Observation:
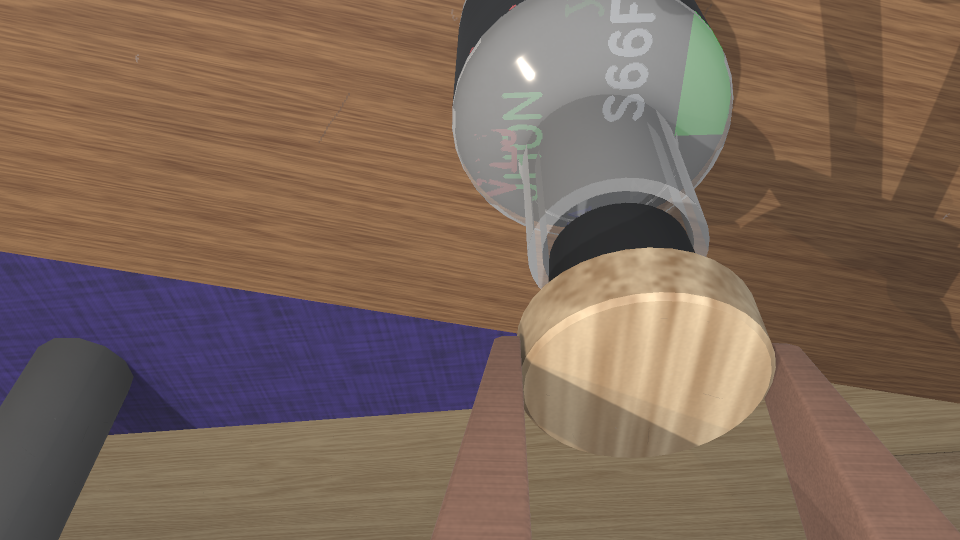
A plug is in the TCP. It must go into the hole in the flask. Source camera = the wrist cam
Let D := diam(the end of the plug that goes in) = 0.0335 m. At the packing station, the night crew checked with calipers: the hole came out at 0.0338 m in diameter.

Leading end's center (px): (619, 259)
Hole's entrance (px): (617, 252)
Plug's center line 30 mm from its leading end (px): (639, 361)
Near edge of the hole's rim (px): (605, 193)
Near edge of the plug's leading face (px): (607, 205)
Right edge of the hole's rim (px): (693, 237)
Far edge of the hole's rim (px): (628, 304)
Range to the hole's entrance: 16.4 cm
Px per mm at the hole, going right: 4.5
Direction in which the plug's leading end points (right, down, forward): [0.02, -0.66, 0.75]
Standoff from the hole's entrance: 2.3 mm
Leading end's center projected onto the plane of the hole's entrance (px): (617, 252)
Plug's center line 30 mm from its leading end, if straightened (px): (640, 360)
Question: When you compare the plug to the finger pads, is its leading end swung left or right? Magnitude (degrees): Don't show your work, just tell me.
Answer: 0°
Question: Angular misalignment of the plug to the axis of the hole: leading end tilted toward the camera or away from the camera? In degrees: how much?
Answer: 0°
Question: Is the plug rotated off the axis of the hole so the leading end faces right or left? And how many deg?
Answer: 0°
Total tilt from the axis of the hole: 0°
